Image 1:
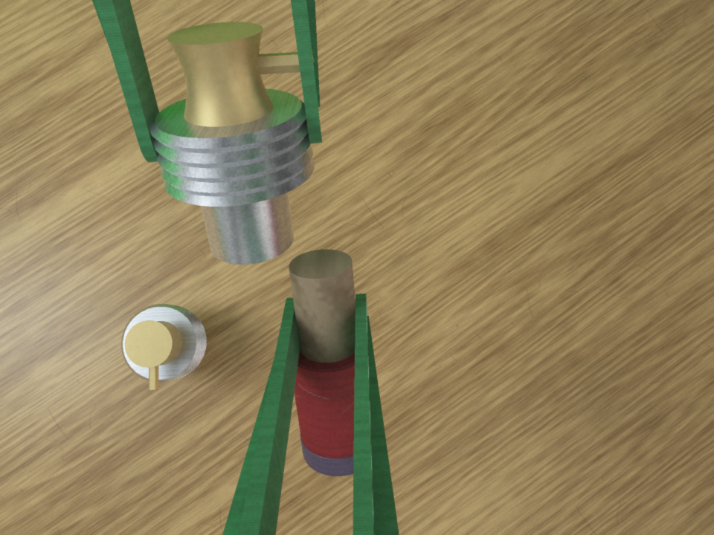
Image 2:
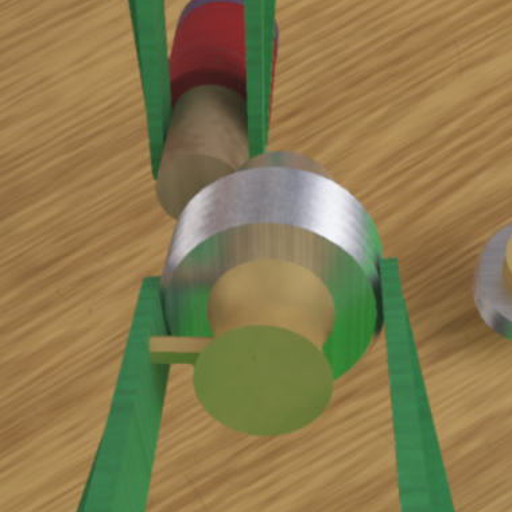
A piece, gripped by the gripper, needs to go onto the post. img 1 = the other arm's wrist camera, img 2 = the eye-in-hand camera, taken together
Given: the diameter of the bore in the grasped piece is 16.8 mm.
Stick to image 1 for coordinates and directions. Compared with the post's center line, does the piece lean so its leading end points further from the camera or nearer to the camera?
Further

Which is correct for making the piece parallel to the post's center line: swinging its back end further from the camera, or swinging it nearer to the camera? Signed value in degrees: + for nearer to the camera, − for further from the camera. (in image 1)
-6

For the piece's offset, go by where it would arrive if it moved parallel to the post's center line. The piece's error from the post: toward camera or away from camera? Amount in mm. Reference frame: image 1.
Toward camera, 1.4 mm.

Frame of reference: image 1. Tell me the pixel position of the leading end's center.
(252, 242)

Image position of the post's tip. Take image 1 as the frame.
(320, 263)

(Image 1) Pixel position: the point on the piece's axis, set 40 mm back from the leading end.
(223, 80)

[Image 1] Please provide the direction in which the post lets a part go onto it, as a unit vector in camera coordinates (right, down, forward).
[0.07, 0.88, 0.47]

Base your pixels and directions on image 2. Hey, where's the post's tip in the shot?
(200, 191)

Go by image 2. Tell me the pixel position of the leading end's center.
(283, 202)

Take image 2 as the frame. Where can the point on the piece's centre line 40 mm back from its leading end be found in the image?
(267, 339)

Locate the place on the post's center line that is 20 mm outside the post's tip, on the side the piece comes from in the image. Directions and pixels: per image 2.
(188, 258)

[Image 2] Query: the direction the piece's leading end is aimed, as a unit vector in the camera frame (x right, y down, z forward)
[0.02, -0.49, 0.87]

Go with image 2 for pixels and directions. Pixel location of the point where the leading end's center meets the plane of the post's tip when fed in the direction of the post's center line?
(284, 174)

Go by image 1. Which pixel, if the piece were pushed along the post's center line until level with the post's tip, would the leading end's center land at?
(257, 274)

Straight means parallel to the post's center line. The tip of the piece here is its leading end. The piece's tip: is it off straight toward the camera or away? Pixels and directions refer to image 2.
Away, by 5°.

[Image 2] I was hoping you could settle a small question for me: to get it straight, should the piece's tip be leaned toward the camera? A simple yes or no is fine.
Yes
